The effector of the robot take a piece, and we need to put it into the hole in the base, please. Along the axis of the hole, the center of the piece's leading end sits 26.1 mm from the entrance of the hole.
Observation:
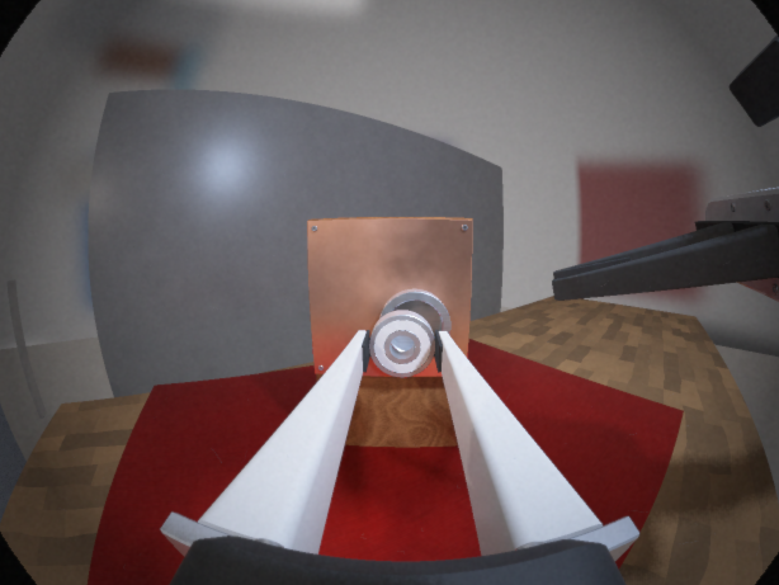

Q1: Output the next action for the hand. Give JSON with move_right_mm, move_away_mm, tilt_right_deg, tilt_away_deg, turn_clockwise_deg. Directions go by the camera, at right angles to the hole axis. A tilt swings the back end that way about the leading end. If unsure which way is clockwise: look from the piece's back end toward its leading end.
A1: {"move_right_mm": 8.0, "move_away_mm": 0.7, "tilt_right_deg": -1, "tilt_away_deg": 0, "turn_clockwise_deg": 0}
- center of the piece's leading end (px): [402, 340]
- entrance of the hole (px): [414, 327]
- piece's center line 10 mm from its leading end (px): [402, 346]
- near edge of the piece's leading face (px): [399, 310]
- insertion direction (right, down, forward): [0.02, -0.16, 0.99]
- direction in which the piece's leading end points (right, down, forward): [0.01, -0.16, 0.99]
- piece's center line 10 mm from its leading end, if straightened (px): [402, 346]
